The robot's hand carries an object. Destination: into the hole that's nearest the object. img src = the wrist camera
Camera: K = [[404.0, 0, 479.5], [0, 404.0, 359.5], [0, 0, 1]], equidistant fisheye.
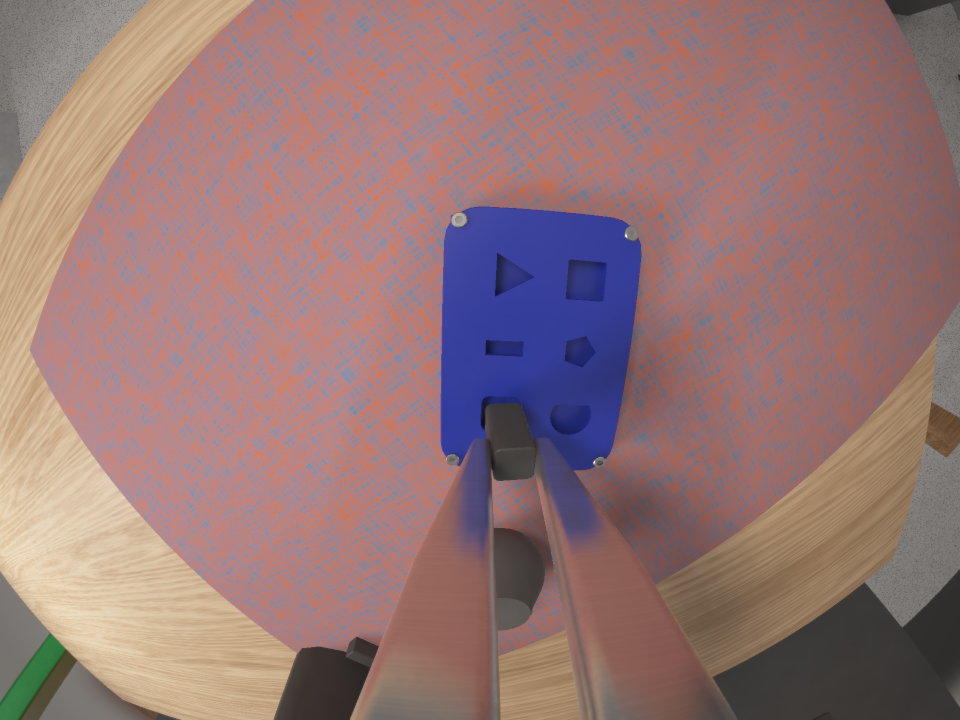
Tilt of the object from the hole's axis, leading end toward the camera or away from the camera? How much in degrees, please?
toward, 8°
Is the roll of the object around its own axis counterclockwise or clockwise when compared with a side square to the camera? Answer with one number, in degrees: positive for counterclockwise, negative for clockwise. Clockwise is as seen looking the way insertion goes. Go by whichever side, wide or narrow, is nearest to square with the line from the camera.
-14
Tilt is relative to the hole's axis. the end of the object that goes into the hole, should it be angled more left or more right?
right
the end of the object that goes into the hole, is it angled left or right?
left
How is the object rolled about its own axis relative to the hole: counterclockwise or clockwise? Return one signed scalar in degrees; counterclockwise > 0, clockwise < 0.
+3
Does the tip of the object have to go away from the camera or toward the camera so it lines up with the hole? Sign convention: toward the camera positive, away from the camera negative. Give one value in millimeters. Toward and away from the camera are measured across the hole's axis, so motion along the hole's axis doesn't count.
+0.4
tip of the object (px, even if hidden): [503, 418]
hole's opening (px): [500, 414]
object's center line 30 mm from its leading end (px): [514, 464]
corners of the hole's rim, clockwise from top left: [482, 396], [520, 397], [517, 431], [480, 430]
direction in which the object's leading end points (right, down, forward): [-0.09, -0.43, 0.90]
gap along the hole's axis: 2.9 mm
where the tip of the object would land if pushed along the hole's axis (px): [502, 415]
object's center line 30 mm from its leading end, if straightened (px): [507, 455]
